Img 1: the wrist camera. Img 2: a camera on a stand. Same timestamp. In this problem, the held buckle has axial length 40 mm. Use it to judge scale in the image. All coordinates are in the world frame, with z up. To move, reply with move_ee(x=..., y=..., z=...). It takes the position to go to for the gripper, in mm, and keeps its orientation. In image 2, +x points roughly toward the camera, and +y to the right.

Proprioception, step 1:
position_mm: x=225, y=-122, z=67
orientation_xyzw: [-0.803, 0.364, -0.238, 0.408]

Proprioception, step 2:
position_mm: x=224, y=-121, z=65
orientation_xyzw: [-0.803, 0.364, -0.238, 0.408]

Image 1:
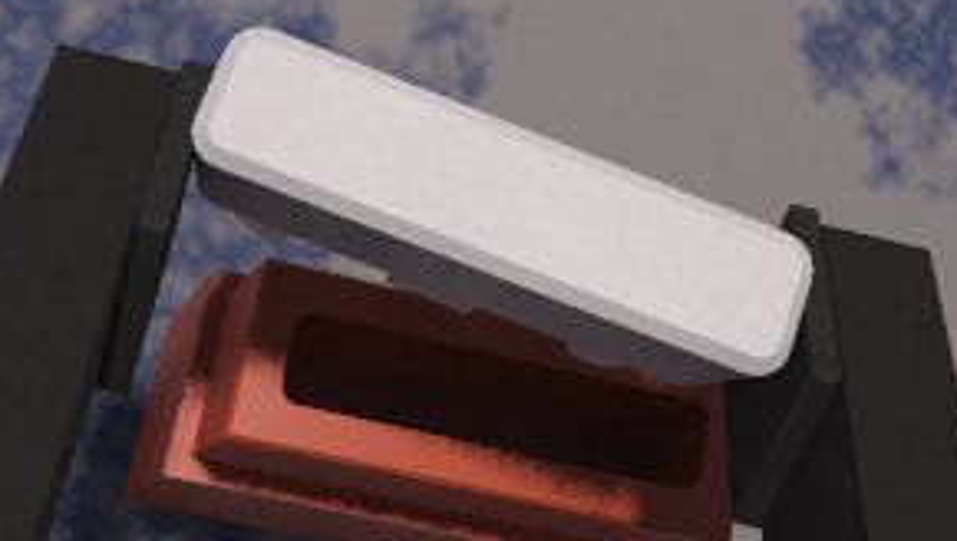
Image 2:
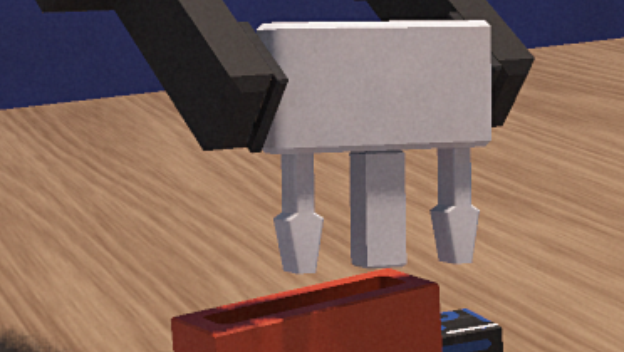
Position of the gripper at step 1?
x=225, y=-122, z=67
